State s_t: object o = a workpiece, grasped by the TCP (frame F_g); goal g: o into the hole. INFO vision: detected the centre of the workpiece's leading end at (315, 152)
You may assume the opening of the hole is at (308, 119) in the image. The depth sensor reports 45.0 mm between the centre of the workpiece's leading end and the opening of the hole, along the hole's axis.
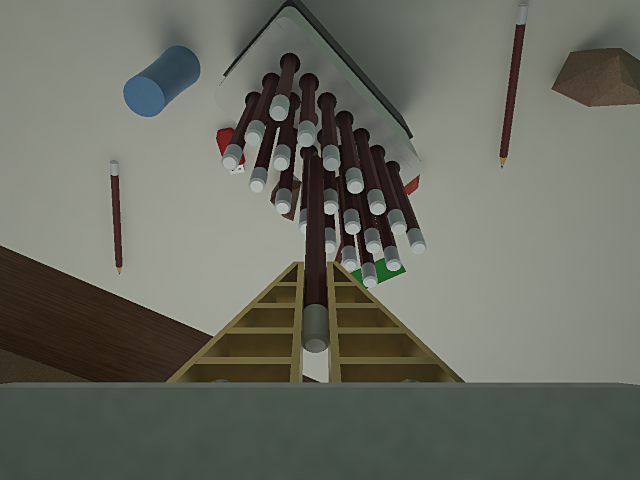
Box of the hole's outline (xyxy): [299, 110, 318, 129]
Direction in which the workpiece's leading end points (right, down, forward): [0.00, -0.55, 0.83]
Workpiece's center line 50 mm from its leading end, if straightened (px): (315, 195)
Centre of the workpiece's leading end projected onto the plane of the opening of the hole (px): (315, 124)
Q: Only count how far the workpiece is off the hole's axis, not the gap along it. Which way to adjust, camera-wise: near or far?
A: Near.
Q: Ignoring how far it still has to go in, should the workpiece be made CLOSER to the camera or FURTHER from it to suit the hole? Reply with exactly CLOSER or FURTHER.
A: CLOSER
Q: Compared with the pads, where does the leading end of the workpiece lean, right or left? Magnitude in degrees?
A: 0.0°
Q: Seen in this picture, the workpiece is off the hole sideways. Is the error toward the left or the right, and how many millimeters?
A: Toward the right, 4.1 mm
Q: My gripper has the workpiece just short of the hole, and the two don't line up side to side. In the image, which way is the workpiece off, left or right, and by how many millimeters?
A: Right, 4.1 mm
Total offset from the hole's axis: 5.1 mm
